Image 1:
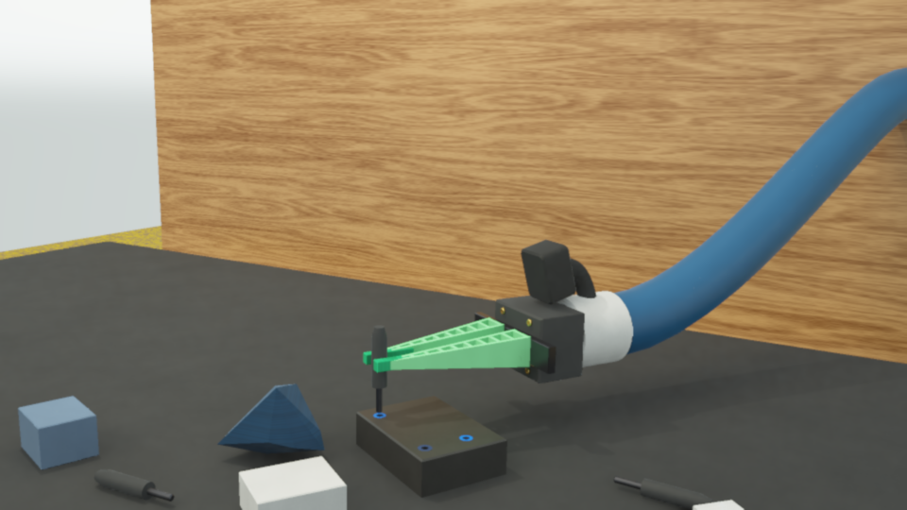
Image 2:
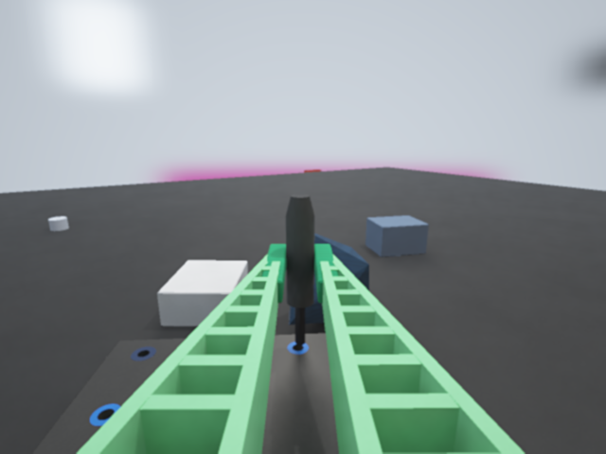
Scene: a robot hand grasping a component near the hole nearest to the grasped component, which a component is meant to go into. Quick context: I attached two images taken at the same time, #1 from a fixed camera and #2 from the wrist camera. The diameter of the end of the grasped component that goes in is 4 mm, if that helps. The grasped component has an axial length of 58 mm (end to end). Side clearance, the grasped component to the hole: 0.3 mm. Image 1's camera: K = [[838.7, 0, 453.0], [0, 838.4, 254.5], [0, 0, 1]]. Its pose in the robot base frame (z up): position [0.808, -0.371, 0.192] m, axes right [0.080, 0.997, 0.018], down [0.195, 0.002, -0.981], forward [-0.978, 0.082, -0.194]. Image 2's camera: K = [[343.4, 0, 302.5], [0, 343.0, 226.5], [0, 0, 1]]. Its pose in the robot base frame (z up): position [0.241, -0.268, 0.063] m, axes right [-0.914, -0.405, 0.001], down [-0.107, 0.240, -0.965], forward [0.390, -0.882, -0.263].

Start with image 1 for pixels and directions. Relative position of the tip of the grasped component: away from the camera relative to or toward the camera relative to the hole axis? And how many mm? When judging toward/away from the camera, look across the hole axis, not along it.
Away, 0.8 mm

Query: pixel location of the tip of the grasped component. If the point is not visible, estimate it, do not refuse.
[379, 412]

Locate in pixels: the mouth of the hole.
[379, 415]

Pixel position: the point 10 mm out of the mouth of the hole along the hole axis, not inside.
[379, 400]

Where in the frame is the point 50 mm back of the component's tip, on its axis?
[379, 338]

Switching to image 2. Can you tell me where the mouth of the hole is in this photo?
[298, 347]

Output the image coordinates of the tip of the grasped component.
[300, 343]

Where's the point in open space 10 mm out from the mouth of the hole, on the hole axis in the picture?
[297, 324]

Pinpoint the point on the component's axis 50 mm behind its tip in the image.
[300, 218]

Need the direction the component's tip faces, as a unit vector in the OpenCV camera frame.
[0.00, 0.96, 0.26]

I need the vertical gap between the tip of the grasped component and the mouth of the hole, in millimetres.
1.9 mm

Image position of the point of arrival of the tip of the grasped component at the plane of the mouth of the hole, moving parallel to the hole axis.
[300, 347]

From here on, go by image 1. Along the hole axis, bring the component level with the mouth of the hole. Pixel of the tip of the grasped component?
[379, 415]
